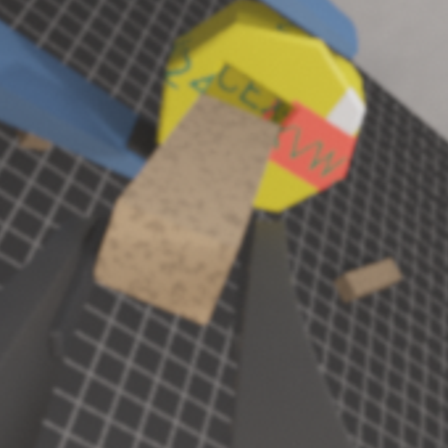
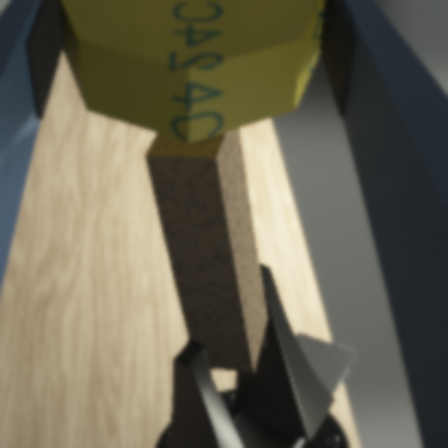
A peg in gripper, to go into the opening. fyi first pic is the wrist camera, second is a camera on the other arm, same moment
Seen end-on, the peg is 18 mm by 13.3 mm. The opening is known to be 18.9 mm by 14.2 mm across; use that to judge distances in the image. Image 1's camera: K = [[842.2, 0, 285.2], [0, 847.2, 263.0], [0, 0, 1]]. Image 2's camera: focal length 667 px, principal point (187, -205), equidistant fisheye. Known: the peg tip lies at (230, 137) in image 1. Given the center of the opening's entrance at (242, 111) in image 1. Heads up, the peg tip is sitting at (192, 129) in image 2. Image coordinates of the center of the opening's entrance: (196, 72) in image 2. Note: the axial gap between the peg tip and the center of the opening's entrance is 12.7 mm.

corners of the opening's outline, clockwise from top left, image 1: (223, 64), (294, 109), (259, 154), (190, 113)
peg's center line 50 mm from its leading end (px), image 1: (184, 225)
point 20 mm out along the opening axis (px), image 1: (237, 156)
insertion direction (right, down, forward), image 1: [0.01, -0.61, 0.79]
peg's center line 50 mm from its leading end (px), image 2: (225, 303)
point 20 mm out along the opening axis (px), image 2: (197, 149)
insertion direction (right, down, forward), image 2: [-0.01, -0.97, -0.26]
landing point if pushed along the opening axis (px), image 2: (192, 79)
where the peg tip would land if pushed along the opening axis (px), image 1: (233, 110)

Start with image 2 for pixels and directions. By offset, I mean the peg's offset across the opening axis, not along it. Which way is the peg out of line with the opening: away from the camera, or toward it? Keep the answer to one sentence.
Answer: It is out of line toward the camera.

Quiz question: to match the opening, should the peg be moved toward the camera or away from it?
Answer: Away from it

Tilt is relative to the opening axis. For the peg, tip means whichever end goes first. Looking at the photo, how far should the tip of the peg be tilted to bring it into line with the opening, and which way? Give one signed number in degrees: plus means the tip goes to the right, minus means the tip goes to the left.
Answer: 8°

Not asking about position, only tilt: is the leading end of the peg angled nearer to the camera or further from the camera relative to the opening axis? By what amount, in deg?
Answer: further, 11°

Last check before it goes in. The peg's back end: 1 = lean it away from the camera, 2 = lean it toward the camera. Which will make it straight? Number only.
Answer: 1

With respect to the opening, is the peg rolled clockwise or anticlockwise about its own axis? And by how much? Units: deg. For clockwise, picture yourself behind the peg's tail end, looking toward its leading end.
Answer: anticlockwise, 13°

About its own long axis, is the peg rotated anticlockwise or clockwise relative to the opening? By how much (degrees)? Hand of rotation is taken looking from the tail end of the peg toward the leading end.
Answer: anticlockwise, 13°

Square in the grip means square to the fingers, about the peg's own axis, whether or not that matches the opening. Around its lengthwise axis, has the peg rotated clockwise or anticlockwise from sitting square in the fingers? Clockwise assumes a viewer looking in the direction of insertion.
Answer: clockwise

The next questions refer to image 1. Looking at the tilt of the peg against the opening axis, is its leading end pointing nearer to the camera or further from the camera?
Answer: further

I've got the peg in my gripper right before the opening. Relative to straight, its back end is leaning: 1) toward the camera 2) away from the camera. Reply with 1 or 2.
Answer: 1

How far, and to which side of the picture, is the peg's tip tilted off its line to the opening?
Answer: 6° to the right
